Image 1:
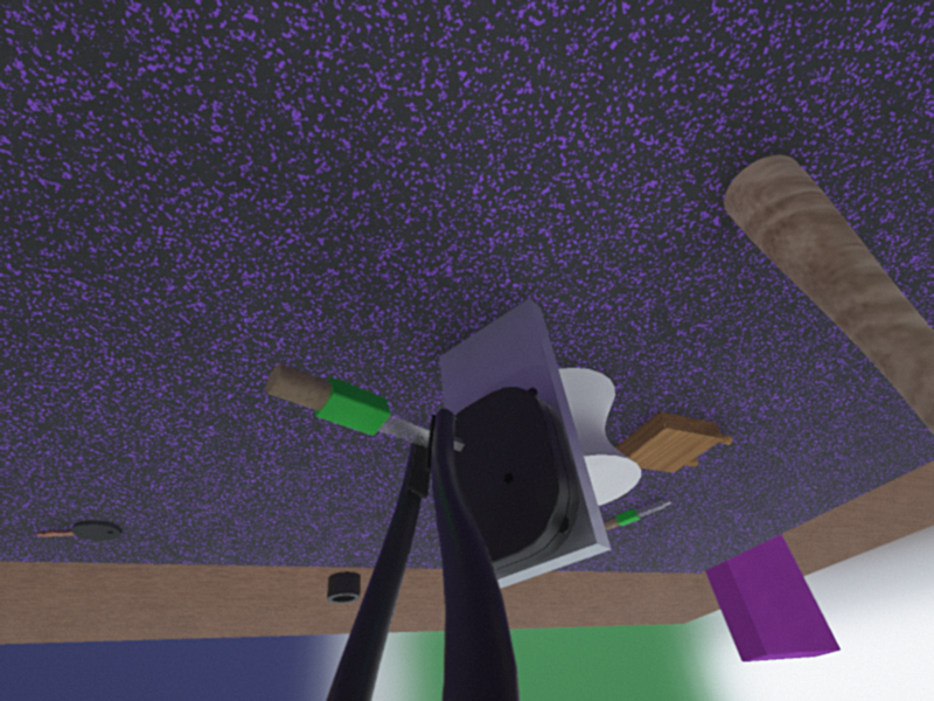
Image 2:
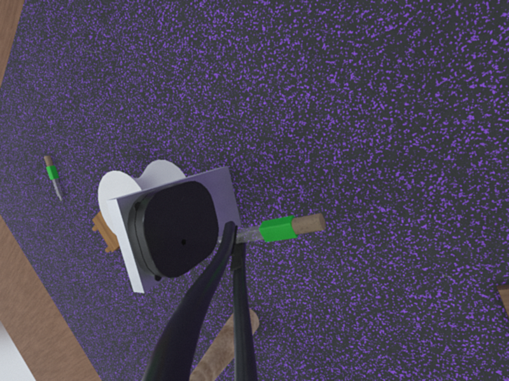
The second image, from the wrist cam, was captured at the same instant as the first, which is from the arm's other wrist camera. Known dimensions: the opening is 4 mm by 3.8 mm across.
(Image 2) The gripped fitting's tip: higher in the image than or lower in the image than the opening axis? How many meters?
Higher, 0.0011 m
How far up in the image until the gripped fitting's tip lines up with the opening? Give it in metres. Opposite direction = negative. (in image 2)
-0.0011
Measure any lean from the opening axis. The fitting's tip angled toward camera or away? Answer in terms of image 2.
away
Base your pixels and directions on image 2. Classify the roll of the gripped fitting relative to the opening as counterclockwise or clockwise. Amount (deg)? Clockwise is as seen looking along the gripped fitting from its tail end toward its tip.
Hard to tell from this view: somewhere between 9 deg counterclockwise and 39 deg counterclockwise. I'd look again from closer, or from another side.
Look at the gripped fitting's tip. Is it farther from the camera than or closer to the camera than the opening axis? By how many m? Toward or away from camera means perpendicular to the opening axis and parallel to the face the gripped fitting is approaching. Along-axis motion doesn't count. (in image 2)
Farther, 0.0029 m
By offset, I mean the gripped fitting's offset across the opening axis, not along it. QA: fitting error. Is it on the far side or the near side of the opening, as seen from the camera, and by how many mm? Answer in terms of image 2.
Far side, 2.9 mm
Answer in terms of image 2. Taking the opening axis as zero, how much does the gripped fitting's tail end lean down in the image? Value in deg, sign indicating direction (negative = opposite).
-7
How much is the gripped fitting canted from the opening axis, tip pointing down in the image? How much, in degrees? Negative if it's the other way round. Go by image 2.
7
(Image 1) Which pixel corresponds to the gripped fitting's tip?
[460, 445]
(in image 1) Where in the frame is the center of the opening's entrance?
[508, 477]
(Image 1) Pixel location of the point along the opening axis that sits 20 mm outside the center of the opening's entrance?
[469, 459]
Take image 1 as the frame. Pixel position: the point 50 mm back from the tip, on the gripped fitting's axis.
[308, 390]
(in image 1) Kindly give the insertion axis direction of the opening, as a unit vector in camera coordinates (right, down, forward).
[0.64, 0.44, 0.62]
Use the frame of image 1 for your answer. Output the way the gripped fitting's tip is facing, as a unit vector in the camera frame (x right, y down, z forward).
[0.73, 0.38, 0.57]
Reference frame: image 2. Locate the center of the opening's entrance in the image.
[183, 242]
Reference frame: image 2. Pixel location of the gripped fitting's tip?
[219, 239]
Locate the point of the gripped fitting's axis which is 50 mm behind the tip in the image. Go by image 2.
[303, 224]
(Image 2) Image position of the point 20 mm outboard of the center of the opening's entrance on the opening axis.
[210, 241]
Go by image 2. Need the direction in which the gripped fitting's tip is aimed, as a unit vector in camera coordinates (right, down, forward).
[-0.83, 0.23, 0.51]
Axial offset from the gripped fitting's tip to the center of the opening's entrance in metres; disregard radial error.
0.0238 m
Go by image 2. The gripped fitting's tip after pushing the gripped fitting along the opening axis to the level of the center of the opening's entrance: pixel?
[187, 240]
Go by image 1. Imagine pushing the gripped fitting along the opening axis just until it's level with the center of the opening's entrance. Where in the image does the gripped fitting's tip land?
[507, 469]
